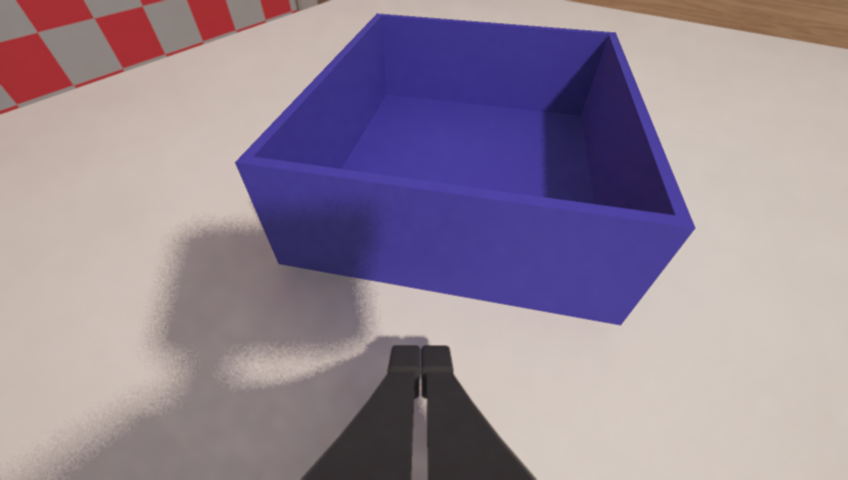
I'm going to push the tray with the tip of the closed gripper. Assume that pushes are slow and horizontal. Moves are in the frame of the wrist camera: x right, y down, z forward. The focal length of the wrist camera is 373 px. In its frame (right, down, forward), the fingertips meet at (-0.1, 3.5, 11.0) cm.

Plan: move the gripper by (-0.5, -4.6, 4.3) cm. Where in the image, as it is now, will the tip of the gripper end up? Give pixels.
(409, 213)

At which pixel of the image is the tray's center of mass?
(468, 146)

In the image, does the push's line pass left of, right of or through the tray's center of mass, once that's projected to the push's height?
Left of it

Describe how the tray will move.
It slides, and turns clockwise by about 5° (seen from above).

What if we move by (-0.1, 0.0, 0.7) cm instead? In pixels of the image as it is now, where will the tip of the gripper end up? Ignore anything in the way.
(418, 351)
